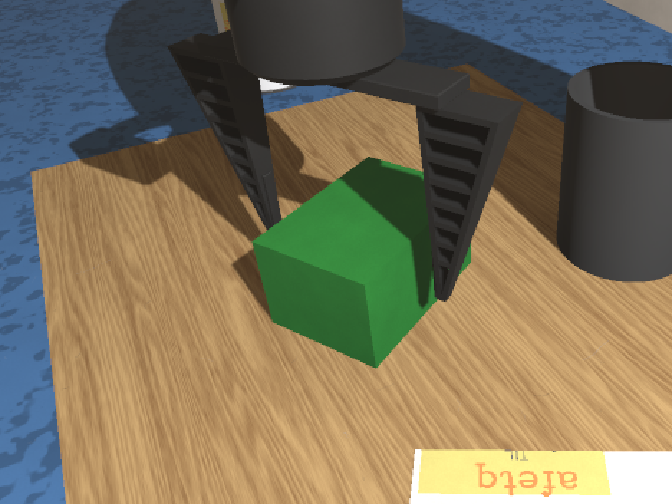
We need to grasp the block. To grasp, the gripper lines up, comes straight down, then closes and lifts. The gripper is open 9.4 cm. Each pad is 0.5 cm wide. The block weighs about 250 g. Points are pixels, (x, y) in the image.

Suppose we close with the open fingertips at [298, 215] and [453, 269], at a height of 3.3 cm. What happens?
It's held firmly, and lifts cleanly.
